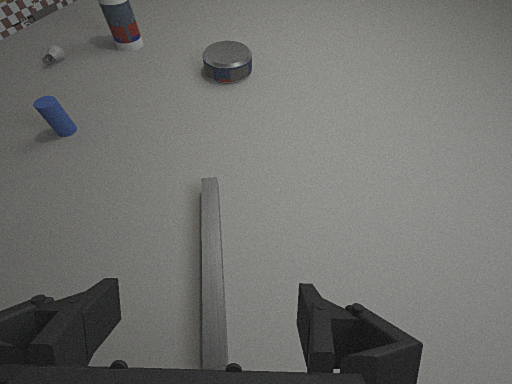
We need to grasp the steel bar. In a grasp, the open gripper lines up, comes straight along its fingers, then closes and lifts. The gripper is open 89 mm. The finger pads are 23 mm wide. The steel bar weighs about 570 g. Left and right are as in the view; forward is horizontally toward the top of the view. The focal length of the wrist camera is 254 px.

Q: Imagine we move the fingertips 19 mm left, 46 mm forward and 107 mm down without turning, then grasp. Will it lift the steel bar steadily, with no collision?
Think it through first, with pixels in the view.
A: Open fingertips: (162, 272) and (256, 274)
Their height above the table: 16 mm
Way in: clear.
The fingers overlap it by 20 mm from their tips.
Width at the pads: 21 mm
Once gripped, the pads press on it head-on.
Weight: about 570 g
Center of mass: (212, 256)
The pads can hold that.
Answer: Yes

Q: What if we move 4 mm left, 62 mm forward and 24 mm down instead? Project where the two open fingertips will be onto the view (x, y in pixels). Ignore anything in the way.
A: (154, 214) and (279, 217)
